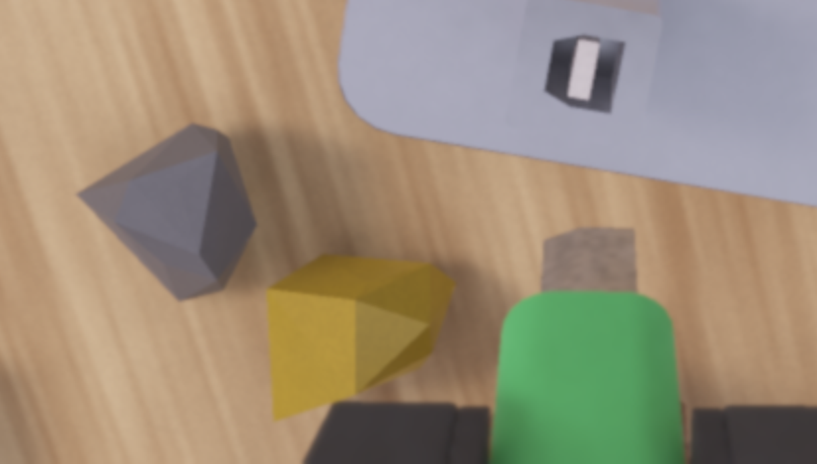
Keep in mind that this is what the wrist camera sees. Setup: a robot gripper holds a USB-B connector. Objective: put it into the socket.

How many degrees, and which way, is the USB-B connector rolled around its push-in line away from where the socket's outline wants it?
9° counterclockwise.
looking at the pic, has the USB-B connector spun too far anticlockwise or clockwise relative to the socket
anticlockwise
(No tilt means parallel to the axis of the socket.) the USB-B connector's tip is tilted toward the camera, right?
yes
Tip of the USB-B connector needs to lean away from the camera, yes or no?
Yes
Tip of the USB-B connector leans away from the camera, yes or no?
No
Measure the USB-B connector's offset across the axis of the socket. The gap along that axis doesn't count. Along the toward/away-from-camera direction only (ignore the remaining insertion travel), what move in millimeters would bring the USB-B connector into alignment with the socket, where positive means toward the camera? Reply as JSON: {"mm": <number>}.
{"mm": 3.4}
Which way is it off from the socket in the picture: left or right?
Right
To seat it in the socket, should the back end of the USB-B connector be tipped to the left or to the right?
left
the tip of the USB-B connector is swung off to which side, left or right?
left
